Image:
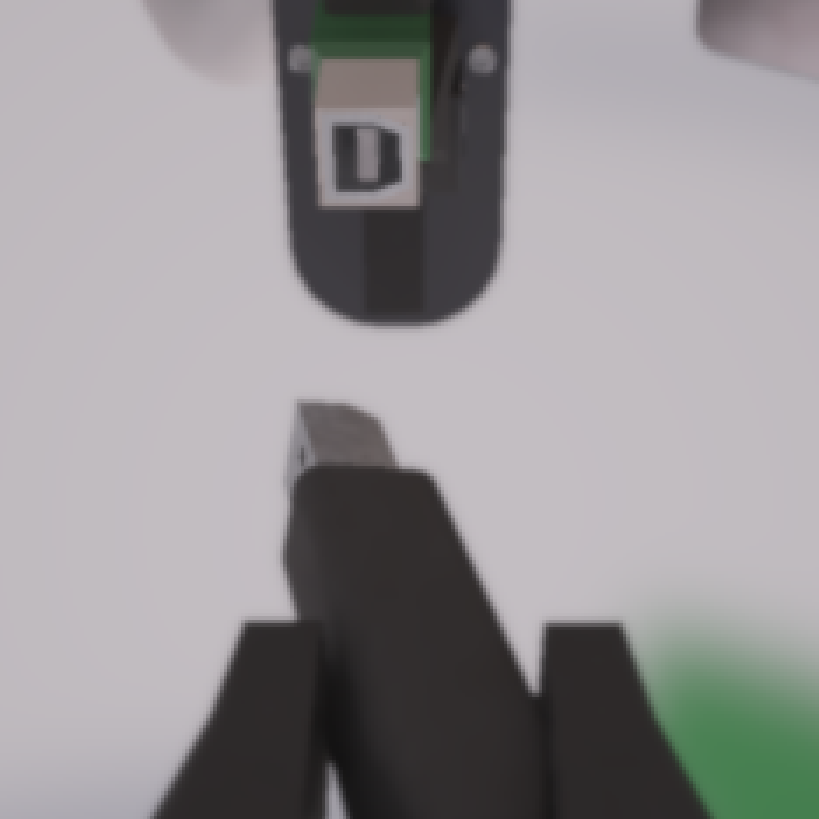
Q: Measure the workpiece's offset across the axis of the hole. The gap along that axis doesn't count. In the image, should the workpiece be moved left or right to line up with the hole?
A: Right
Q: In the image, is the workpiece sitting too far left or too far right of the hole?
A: Left
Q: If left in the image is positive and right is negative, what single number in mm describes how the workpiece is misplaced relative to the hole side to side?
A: +1.0 mm
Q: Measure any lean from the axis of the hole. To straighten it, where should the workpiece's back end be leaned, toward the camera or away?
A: It should be leaned away from the camera.
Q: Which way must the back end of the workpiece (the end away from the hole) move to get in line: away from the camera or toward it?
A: Away from the camera
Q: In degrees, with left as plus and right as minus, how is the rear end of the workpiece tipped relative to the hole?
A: -13°
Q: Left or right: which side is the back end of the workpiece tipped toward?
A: Right
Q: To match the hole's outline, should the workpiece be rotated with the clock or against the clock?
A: against
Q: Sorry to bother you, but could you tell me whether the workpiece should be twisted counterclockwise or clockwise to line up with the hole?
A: Counterclockwise
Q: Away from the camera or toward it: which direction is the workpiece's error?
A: Toward the camera.
